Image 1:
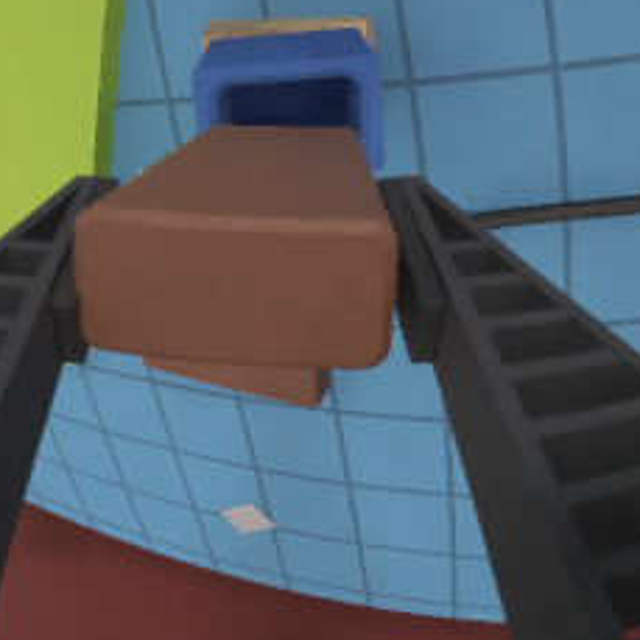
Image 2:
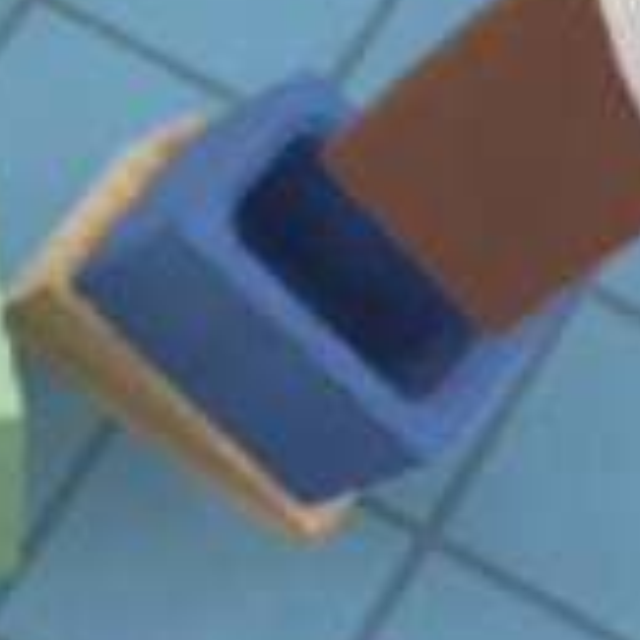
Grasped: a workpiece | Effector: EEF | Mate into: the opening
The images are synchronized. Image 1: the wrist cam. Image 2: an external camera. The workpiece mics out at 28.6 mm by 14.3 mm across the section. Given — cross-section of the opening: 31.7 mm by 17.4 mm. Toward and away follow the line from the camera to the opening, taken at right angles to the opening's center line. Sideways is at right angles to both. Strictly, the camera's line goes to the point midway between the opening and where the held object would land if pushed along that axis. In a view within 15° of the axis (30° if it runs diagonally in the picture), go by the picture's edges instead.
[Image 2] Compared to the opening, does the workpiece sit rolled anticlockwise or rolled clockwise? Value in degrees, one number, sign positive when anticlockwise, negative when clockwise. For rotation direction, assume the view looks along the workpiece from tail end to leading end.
-6
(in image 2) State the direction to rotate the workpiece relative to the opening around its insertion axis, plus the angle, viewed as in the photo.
counterclockwise, 6°
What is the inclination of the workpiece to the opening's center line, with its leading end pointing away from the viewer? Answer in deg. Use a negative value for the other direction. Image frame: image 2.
-9
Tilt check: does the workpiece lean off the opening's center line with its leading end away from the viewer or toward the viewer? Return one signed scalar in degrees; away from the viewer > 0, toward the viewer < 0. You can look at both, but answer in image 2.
-9
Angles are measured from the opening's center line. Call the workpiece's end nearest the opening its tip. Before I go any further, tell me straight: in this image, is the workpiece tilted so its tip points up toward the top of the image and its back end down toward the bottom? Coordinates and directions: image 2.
No
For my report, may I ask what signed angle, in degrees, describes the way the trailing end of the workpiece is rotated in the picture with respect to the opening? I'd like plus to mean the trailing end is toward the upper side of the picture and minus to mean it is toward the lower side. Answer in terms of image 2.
+7°
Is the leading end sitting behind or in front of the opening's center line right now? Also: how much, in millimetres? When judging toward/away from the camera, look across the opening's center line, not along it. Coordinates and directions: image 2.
1.6 mm in front
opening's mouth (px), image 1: (290, 121)
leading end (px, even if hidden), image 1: (281, 163)
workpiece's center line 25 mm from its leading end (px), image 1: (271, 191)
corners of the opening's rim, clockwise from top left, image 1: (213, 88), (359, 76), (364, 152), (222, 163)
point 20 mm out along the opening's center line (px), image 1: (291, 152)
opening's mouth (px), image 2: (368, 262)
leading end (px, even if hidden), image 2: (435, 215)
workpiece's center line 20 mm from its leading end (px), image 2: (524, 146)
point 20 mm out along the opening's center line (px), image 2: (440, 228)
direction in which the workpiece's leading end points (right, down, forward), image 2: [-0.35, 0.47, 0.81]
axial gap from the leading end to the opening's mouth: 23.4 mm
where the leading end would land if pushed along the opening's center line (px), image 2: (352, 256)
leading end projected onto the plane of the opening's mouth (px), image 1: (281, 125)
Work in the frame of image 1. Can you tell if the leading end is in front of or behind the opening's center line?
behind
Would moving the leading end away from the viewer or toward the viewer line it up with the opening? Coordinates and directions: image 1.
toward
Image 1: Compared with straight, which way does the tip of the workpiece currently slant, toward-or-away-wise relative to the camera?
Away from the camera
